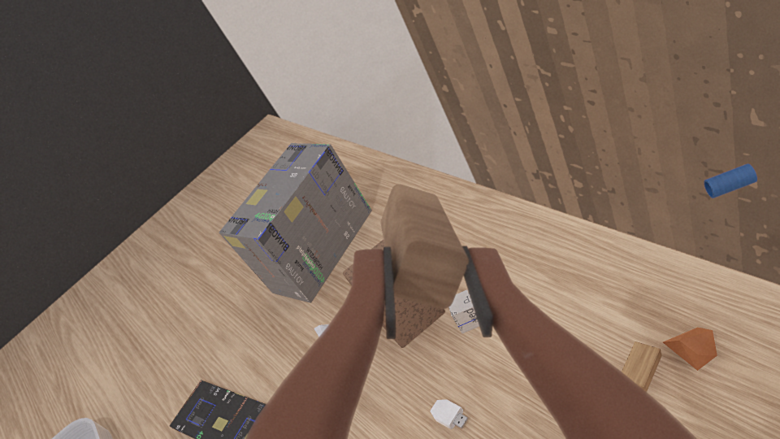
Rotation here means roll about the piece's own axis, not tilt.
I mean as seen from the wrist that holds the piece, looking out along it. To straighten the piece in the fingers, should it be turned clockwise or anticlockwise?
anticlockwise
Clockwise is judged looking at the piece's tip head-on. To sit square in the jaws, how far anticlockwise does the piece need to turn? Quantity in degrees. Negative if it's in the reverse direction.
-19
